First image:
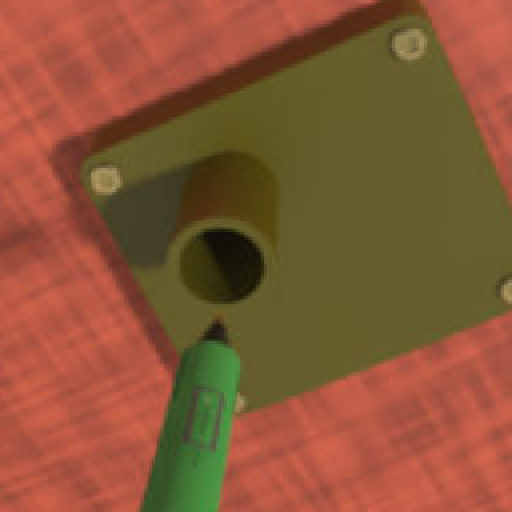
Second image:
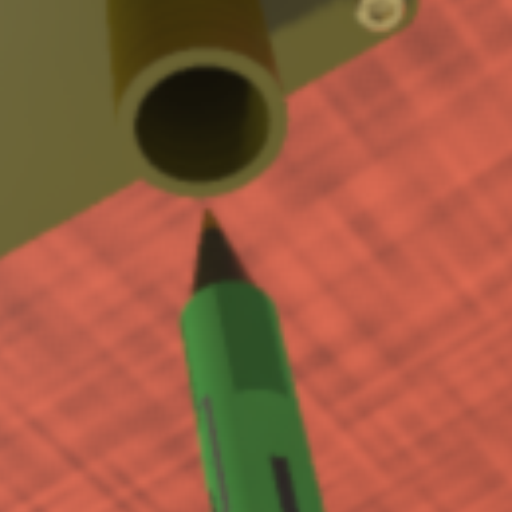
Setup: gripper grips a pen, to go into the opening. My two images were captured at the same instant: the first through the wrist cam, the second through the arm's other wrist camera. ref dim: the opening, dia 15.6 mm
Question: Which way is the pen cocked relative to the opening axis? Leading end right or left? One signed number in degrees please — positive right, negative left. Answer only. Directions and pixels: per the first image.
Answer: +1
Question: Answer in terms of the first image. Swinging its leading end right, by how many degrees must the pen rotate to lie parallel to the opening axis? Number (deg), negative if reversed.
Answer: -1
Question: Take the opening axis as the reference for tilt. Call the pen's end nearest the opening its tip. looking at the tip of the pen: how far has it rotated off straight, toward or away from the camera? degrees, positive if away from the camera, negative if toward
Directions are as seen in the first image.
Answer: +3°
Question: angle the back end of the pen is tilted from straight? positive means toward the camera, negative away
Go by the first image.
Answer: +3°
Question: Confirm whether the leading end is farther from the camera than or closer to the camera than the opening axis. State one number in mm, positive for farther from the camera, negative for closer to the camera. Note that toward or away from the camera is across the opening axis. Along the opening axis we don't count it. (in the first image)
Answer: 0
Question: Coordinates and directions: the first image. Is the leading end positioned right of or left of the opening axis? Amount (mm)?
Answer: Right, 1 mm
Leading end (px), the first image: [219, 317]
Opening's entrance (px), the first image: [221, 266]
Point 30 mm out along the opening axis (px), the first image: [208, 354]
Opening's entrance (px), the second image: [202, 125]
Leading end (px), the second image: [207, 212]
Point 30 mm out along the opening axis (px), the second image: [228, 278]
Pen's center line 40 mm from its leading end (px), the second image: [261, 482]
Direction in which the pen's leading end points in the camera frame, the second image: [-0.18, -0.47, 0.86]
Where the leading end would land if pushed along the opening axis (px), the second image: [193, 125]
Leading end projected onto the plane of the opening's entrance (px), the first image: [227, 267]
